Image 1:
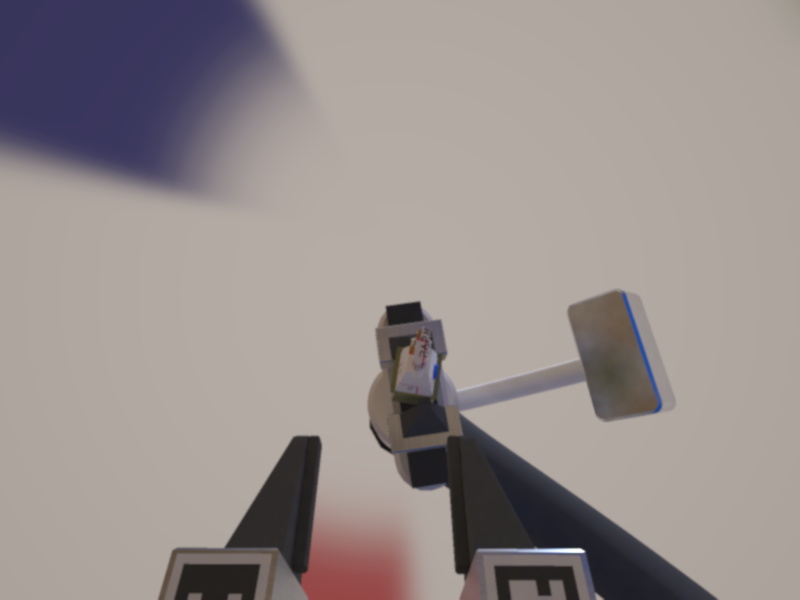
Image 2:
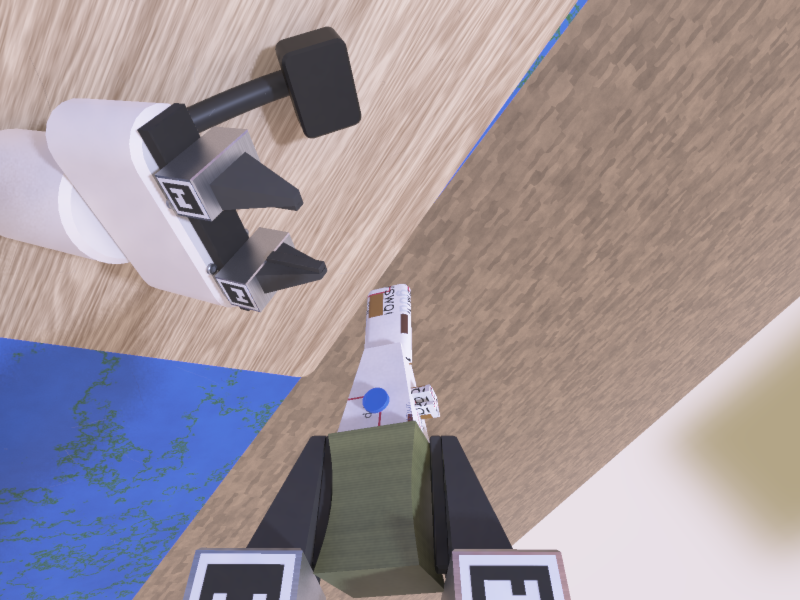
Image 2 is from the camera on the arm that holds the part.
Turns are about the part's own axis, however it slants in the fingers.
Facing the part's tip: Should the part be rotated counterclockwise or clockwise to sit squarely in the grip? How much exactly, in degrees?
Counterclockwise, 17 degrees
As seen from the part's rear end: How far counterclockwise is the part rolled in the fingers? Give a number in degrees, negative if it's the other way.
17
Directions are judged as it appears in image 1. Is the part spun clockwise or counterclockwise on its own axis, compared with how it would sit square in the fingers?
Clockwise
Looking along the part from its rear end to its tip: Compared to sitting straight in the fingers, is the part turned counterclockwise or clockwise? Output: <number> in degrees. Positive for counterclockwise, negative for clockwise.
17
